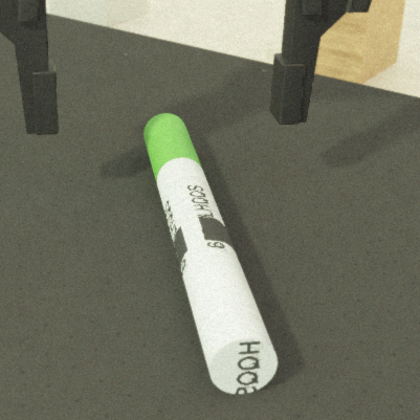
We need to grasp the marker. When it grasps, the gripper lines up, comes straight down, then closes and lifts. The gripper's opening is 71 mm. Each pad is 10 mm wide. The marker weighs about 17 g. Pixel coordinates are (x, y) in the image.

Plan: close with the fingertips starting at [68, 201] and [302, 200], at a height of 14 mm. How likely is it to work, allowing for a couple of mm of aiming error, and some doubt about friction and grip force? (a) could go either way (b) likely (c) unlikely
c
